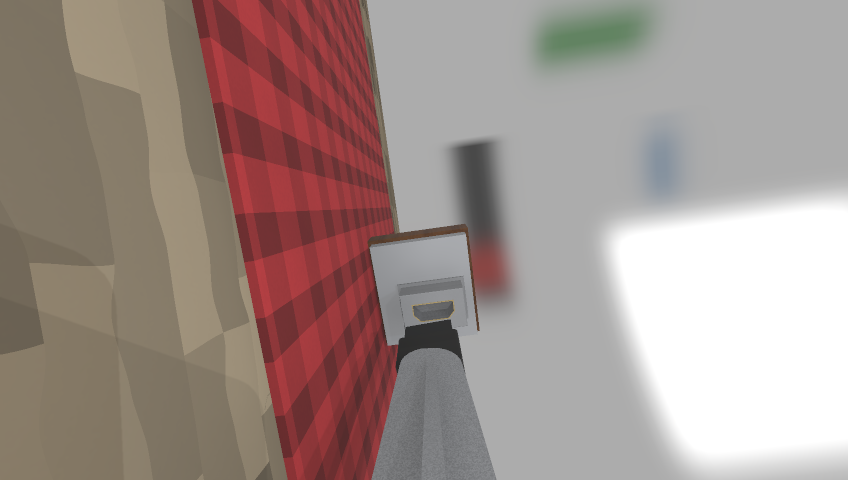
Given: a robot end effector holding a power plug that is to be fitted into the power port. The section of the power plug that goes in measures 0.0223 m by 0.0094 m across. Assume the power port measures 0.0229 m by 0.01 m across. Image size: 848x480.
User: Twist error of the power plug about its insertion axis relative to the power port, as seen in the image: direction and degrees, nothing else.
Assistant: counterclockwise 2.9°
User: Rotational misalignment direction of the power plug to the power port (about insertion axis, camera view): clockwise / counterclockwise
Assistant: counterclockwise
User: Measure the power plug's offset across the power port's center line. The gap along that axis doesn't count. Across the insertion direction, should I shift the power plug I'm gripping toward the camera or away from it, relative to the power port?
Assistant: I should shift it away from the camera.
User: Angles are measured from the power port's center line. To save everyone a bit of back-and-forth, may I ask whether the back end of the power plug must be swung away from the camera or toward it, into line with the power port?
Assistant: Toward
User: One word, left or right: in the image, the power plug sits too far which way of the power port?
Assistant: left
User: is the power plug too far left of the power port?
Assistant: yes
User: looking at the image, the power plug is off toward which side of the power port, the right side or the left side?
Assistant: the left side
